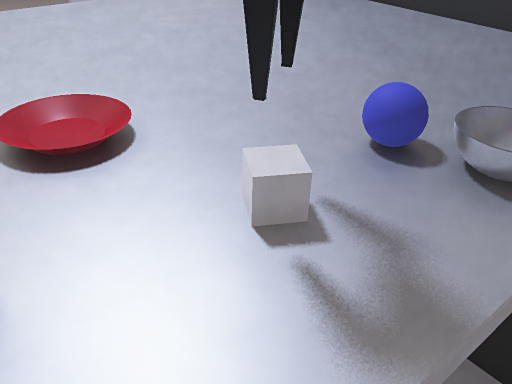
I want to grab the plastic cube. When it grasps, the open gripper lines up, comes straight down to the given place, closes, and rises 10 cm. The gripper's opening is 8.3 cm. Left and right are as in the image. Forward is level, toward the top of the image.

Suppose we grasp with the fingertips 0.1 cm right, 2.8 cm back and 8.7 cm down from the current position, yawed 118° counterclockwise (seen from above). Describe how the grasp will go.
It's held firmly, and lifts cleanly.
